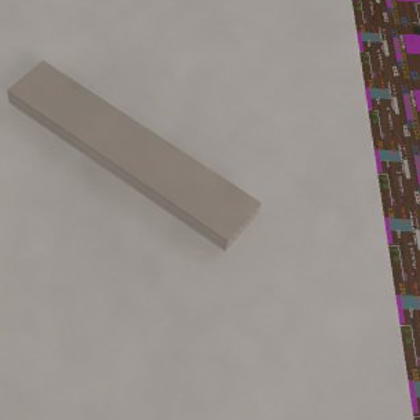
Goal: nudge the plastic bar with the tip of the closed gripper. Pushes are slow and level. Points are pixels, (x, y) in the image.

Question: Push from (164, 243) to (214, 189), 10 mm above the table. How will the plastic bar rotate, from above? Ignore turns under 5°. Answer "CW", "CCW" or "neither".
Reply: CCW
